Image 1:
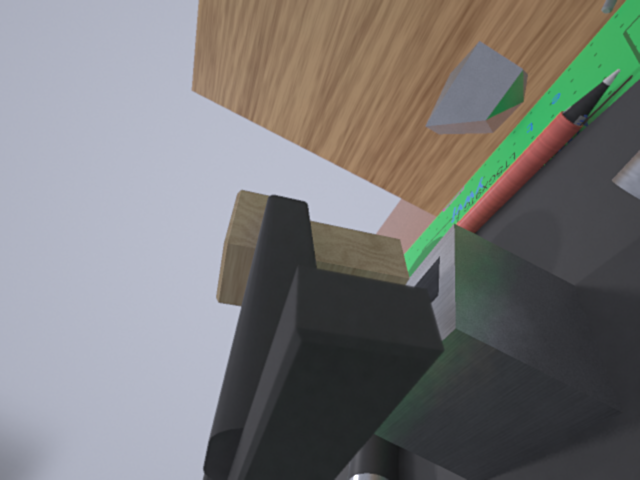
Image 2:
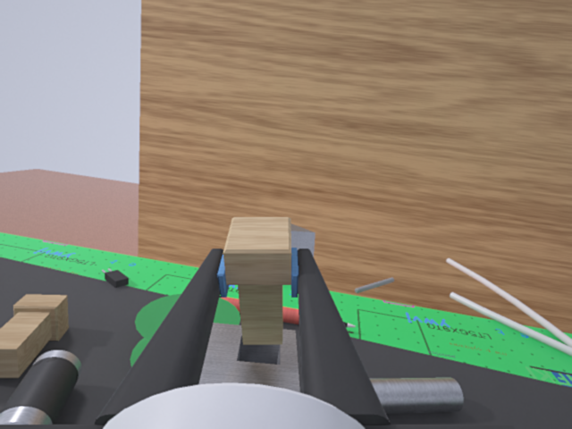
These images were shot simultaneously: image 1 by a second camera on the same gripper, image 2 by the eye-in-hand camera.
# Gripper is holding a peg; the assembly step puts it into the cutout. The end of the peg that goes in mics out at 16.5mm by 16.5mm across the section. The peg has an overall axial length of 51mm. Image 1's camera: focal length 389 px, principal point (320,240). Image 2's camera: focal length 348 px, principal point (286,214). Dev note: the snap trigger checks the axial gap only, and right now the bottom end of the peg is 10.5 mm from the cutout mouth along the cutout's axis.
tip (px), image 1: (393,276)
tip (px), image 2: (263,329)
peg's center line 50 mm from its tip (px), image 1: (229,245)
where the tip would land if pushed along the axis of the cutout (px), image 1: (424,292)
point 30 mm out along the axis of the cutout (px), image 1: (336,249)
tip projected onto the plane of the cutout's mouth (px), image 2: (261,349)

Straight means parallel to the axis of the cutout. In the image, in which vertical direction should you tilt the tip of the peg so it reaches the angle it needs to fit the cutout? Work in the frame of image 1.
Down

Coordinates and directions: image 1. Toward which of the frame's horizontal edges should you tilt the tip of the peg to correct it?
Toward the bottom edge
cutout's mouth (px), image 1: (422,293)
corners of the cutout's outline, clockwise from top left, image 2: (241,335), (280,339), (280,364), (236,361)
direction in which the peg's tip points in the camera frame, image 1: [0.96, 0.19, 0.18]
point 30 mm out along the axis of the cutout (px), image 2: (266,288)
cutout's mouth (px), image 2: (259,349)

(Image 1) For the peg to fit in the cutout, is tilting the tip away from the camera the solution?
No
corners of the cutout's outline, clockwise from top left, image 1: (440,255), (438,295), (404,331), (409,291)
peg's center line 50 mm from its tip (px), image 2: (259,233)
